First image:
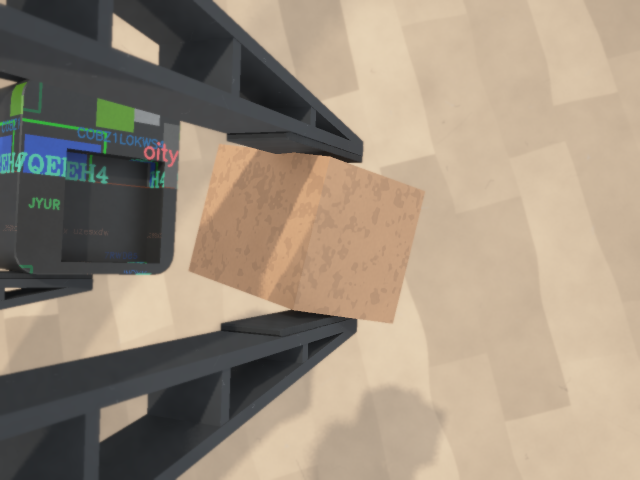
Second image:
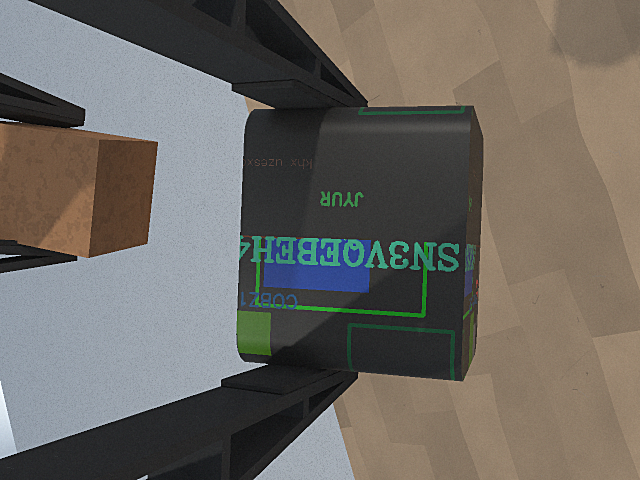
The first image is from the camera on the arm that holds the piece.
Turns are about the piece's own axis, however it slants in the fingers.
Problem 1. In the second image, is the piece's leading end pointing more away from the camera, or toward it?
toward
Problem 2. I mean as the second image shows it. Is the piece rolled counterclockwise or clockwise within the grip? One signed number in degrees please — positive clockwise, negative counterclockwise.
-9
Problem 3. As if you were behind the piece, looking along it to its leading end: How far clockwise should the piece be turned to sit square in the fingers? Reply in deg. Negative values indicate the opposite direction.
-9
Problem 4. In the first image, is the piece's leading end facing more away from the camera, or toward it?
away
